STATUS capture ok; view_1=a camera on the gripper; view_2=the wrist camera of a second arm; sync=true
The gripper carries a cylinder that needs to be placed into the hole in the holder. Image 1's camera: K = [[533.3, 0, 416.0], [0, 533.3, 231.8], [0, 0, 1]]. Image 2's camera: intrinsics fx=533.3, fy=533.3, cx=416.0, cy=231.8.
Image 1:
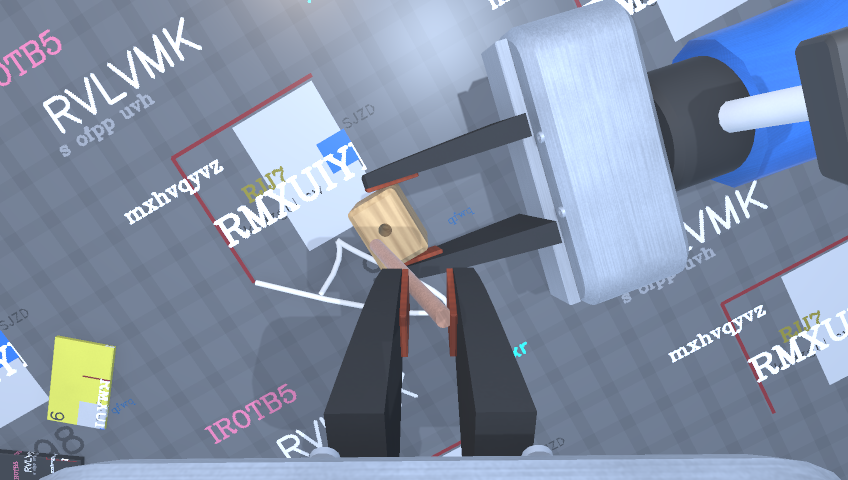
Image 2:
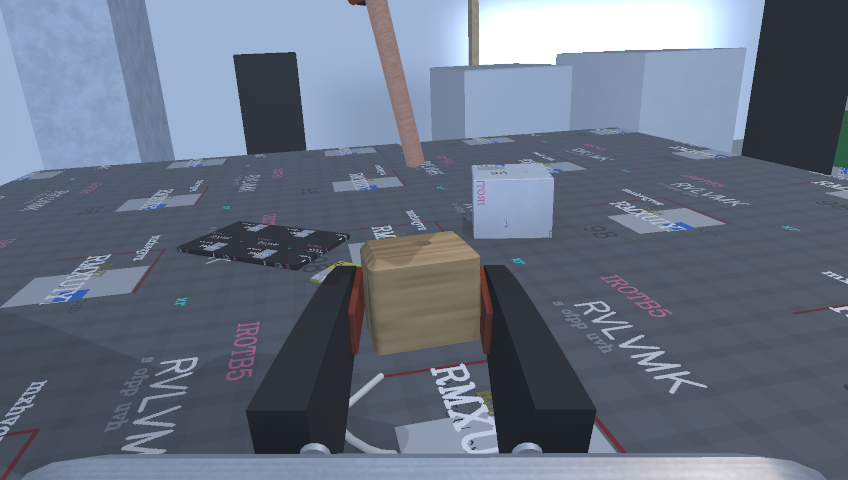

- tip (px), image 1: [376, 245]
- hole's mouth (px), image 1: [385, 230]
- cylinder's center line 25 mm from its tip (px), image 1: [395, 265]
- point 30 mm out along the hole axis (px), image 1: [379, 247]
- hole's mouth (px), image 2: [421, 243]
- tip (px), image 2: [415, 162]
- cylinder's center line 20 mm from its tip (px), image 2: [399, 95]
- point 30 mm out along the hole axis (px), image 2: [415, 138]
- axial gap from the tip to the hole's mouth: 23 mm
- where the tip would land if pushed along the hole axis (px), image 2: [419, 241]
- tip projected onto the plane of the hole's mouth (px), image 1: [380, 232]
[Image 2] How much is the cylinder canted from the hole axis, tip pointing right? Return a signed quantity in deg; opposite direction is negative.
+9
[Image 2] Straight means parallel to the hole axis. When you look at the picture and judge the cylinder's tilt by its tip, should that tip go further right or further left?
The tip should go further left.
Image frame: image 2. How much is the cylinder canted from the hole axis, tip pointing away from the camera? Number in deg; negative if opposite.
+18
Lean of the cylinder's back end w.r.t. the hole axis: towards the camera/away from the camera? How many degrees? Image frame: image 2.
18 degrees towards
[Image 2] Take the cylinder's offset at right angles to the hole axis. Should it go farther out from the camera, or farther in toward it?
Farther in toward the camera, 2 mm.
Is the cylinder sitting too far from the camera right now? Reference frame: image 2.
Yes
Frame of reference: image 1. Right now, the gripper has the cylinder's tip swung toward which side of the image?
Left
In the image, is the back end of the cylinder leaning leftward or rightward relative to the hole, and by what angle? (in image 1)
Rightward, 20°
